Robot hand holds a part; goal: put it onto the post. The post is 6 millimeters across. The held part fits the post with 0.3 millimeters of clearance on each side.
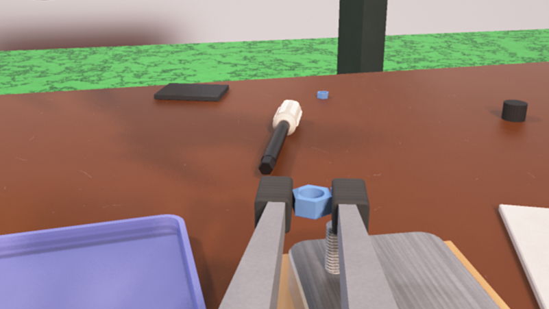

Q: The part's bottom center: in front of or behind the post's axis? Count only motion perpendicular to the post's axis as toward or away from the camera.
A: in front
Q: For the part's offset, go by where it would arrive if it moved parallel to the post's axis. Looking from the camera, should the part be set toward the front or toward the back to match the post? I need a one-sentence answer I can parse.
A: It should be set toward the back.
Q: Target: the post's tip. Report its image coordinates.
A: (336, 224)
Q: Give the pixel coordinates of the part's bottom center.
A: (311, 210)
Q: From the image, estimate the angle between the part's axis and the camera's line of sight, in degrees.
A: 64
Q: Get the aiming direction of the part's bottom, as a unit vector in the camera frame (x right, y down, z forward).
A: [0.00, 0.95, 0.30]
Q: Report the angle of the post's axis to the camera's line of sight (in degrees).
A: 61
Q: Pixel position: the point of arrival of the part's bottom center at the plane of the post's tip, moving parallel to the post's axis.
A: (310, 233)
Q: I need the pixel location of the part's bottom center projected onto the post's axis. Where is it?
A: (337, 201)
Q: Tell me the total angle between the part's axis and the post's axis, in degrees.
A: 1
